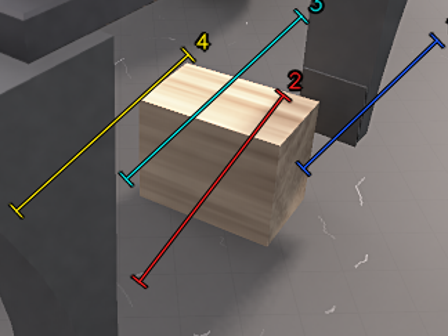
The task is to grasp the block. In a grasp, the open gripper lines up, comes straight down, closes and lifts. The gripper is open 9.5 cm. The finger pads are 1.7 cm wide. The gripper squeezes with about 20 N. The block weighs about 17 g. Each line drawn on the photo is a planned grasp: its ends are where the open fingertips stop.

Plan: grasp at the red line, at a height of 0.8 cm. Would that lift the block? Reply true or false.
true
